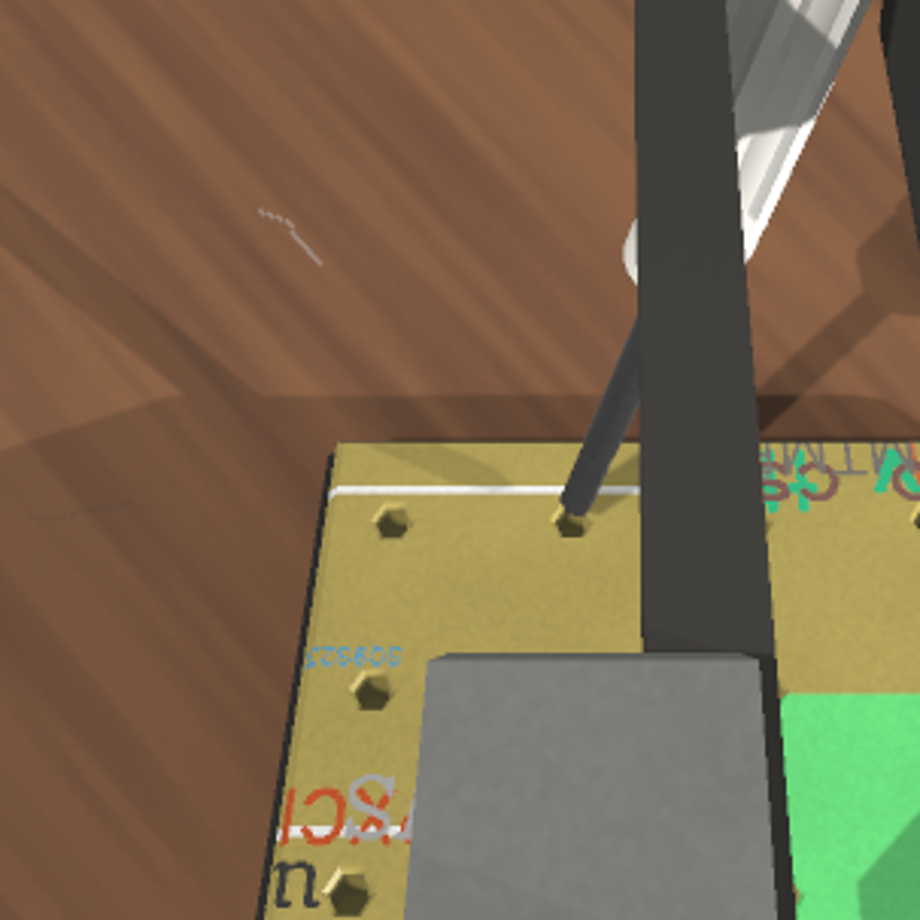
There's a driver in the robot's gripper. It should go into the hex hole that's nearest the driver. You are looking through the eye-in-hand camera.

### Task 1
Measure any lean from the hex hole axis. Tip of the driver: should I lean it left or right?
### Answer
Right.

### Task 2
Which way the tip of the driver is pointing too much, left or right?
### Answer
It points too much to the left.
